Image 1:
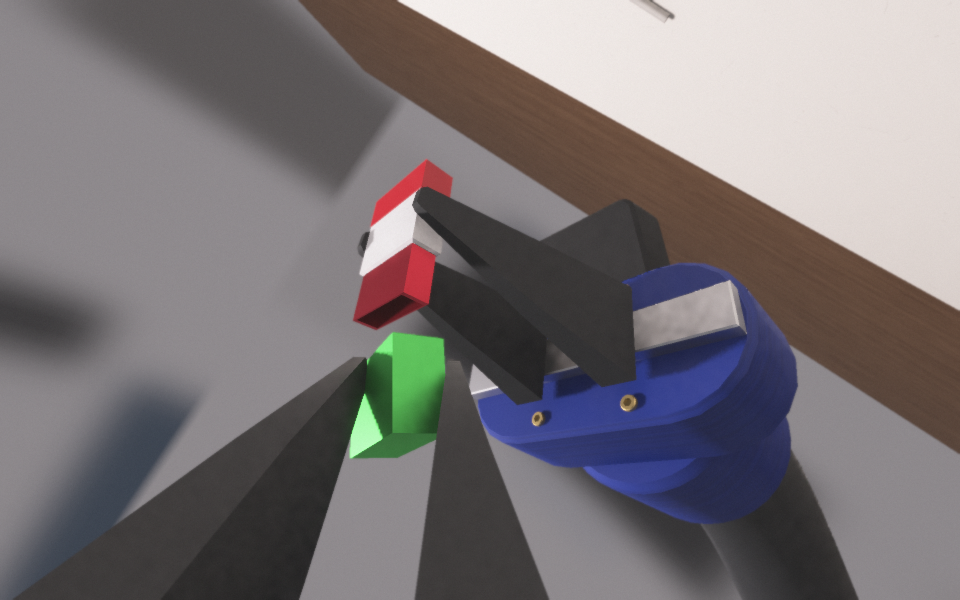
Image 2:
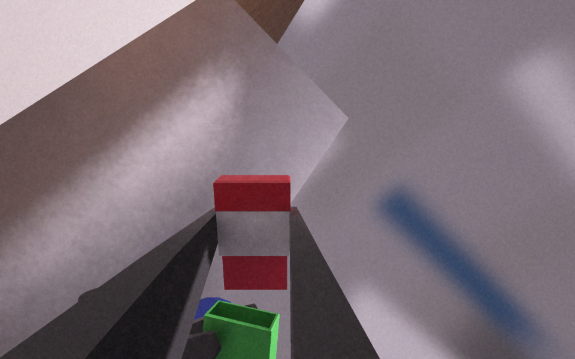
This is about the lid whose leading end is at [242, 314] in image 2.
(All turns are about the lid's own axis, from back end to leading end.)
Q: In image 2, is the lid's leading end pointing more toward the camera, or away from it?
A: toward
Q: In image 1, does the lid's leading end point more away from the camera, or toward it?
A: away
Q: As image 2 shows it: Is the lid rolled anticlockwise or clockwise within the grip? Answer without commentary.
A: anticlockwise
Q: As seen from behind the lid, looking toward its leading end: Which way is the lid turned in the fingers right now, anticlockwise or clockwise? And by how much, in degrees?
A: clockwise, 27°
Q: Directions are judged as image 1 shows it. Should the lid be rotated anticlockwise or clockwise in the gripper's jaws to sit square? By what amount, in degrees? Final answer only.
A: anticlockwise, 27°
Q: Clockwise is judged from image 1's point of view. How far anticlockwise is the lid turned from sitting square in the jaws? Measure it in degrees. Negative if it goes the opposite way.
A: -27
